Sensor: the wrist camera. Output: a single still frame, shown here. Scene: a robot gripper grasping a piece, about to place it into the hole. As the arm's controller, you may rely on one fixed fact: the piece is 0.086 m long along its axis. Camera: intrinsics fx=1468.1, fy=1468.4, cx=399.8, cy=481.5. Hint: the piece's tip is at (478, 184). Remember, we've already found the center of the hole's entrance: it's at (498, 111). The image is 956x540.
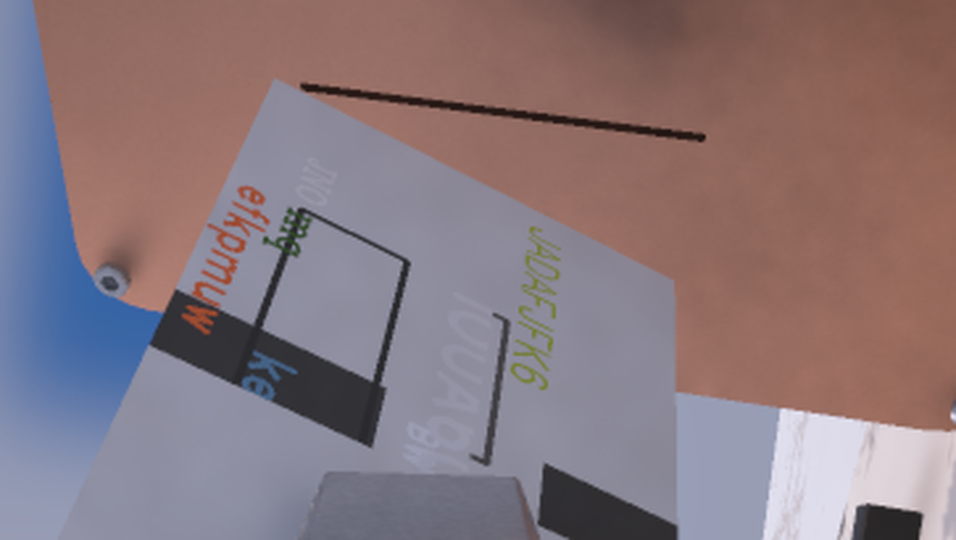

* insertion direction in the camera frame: [0.23, -0.68, 0.70]
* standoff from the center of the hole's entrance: 23 mm
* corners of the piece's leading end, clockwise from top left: (285, 82), (664, 275), (661, 280), (282, 89)
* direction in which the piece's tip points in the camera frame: [0.14, -0.64, 0.76]
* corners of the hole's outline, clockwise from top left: (308, 83), (697, 133), (696, 141), (308, 91)
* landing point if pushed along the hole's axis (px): (512, 90)
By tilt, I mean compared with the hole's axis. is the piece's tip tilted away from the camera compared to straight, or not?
yes
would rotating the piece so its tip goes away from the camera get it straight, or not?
no
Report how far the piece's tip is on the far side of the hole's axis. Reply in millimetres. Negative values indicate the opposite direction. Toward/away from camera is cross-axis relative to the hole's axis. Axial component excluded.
-4
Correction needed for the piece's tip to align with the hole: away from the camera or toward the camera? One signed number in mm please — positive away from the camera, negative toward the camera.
4
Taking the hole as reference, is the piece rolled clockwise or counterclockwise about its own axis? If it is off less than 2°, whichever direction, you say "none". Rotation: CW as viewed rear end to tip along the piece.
clockwise
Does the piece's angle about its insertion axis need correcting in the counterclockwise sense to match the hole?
Yes.
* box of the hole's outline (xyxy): [308, 83, 697, 141]
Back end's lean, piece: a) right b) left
a
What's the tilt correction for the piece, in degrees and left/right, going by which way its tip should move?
4° right
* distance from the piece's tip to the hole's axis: 4 mm
